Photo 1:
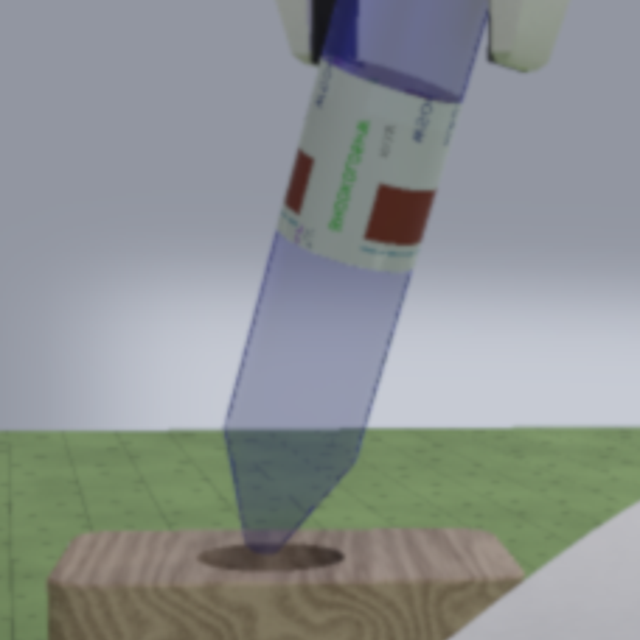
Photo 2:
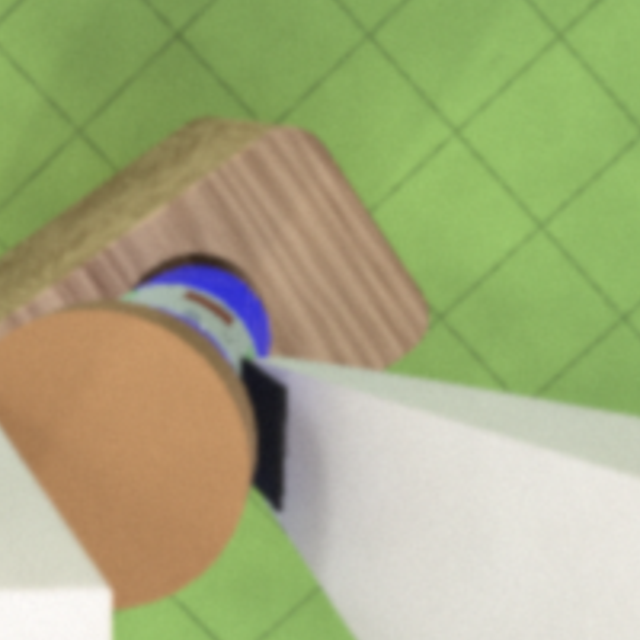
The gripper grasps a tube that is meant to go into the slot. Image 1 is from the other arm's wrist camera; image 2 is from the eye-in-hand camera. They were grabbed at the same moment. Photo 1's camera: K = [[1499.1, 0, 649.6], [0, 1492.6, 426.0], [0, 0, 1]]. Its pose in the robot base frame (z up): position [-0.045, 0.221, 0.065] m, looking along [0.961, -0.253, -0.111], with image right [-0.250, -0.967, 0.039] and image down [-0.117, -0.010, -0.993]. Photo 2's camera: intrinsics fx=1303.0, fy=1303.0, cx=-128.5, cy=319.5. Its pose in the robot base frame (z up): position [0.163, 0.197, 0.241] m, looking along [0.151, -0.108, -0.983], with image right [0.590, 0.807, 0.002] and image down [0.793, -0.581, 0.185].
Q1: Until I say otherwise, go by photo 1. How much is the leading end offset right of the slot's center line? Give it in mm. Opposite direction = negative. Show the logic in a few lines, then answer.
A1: Leading end at [261, 547], slot at [271, 556]
Gap along the axis ≈ 1.6 mm
Pushed straight in, it lands at [261, 555]
Its miss has a component of 10.5 px left
Scale that way ≈ 5.6 px/mm
Offset = 10.5 / 5.6 = 1.9 mm
Answer: -1.9
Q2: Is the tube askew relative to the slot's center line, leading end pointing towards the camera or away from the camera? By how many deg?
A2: 15° away
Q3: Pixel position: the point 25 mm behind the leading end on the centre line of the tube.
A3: [295, 425]
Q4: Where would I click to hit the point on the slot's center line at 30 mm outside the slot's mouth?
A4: [273, 395]
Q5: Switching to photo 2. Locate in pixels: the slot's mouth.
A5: [193, 325]
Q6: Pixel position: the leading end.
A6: [207, 325]
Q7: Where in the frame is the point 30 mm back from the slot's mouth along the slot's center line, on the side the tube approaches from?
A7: [239, 360]
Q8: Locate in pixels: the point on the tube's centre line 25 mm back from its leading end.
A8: [193, 341]
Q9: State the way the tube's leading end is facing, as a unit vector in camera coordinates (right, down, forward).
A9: [0.33, -0.10, 0.94]
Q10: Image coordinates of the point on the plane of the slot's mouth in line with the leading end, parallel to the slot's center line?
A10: [205, 323]
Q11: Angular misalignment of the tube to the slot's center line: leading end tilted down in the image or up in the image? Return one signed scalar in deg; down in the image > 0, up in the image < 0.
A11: 4
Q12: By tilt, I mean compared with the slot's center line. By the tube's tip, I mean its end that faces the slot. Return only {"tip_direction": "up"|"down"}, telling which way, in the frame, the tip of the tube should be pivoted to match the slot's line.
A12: {"tip_direction": "up"}
